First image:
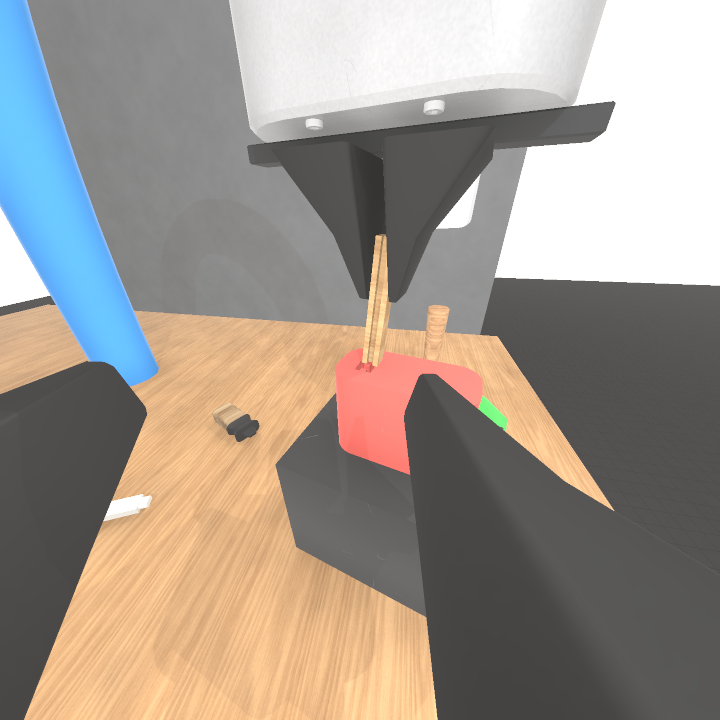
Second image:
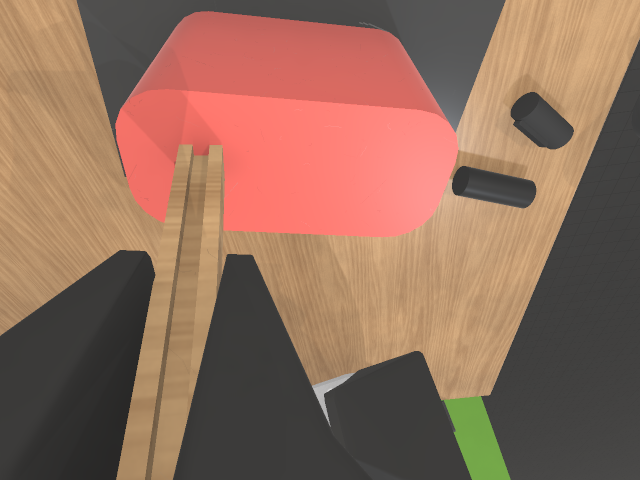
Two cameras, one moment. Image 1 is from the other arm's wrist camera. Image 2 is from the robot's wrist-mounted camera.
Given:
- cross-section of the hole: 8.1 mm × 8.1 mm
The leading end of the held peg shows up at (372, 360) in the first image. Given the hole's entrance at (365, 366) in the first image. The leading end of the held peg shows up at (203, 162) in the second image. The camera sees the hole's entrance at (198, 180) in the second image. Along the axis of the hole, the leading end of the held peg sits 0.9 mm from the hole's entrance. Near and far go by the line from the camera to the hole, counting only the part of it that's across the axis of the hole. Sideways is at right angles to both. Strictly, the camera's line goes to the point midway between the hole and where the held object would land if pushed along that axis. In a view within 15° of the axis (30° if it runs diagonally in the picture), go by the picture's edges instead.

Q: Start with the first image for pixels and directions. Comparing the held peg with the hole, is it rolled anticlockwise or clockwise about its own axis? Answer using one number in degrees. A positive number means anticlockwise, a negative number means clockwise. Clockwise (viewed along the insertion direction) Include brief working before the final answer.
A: Across its leading end, its midline runs from (365, 358) to (379, 363)
Matched to the hole, that would run from (365, 358) to (379, 363)
So it's rolled about 0°
So: 0
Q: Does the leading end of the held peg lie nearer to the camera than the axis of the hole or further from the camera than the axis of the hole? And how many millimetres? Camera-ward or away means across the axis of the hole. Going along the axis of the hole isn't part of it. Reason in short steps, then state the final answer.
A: The first image: leading end at (372, 360), hole at (365, 366)
The second image: leading end at (203, 162), hole at (198, 180)
Let g be the gap along the axis, d the offset away from the first image's camera, and s the offset to the right in the first image
s ≈ 3.3 mm
In the first image it looks 2.9 mm out along the axis: 0.85 g + 0.52 d - 0.01 s = 2.9
In the second image it looks -3.7 mm out along the axis: 0.61 g - 0.62 d - 0.5 s = -3.7
Solving: g = 0.9 mm, d = 4.2 mm
So: Further, 4.2 mm
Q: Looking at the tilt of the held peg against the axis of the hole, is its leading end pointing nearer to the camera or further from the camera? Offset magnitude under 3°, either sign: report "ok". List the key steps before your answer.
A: If it were straight, the held peg would be seen about 60° from end-on
It's seen about 58° from end-on
Its rear end leans 60 - 58 = 2° nearer to the camera, so its leading end points further from the camera
So: ok
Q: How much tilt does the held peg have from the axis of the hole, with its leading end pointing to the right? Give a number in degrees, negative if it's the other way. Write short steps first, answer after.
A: Leading end at (372, 360)
30 mm back along its center line: (380, 303)
If it were straight, that would be at (373, 301)
The difference has a component of 6.2 px to the right
At about 2.29 px/mm, that's 6.2 / 2.29 = 2.7 mm
Its rear end leans asin(2.7 / 30) = 5° that way, so its leading end points to the left
So: -5
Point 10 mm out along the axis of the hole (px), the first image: (365, 348)
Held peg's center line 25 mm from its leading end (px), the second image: (193, 254)
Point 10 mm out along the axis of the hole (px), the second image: (189, 211)
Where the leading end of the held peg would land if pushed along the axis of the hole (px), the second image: (203, 160)
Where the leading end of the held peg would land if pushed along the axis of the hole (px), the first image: (372, 362)
